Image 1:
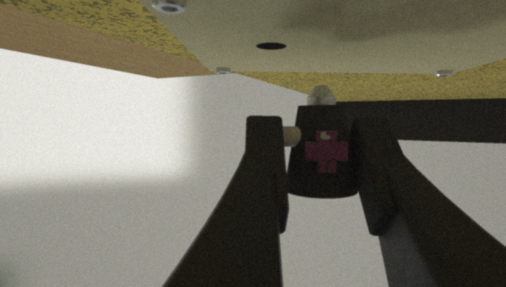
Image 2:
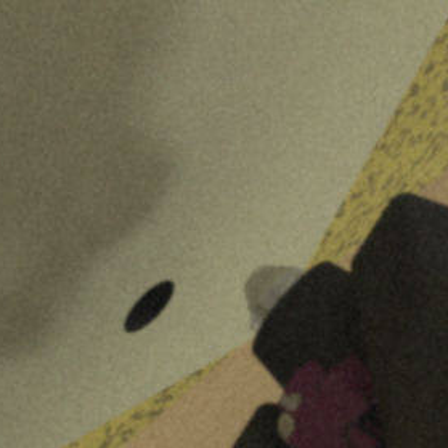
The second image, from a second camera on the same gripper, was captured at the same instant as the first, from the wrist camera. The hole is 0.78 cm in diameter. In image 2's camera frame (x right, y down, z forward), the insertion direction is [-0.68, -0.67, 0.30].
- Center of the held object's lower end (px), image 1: x=321, y=85
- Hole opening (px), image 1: x=271, y=46
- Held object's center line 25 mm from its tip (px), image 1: x=320, y=182
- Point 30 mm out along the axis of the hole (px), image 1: x=268, y=163
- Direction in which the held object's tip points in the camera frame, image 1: [-0.01, -1.00, -0.08]
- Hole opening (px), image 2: x=149, y=307
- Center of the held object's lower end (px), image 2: x=254, y=278
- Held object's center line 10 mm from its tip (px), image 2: x=330, y=340
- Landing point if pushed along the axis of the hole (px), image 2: x=187, y=218
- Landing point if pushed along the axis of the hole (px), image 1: x=322, y=46
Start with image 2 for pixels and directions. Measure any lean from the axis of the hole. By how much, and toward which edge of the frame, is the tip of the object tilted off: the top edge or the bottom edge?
2° toward the bottom edge
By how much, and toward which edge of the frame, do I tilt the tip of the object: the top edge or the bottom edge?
2° toward the top edge
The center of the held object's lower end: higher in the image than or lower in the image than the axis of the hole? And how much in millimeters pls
Higher, 9.7 mm
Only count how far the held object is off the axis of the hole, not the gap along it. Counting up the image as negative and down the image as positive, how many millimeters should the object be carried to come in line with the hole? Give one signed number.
+9.7 mm
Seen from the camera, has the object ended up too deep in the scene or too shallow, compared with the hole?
Too shallow
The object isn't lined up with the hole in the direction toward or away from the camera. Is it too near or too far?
Too near
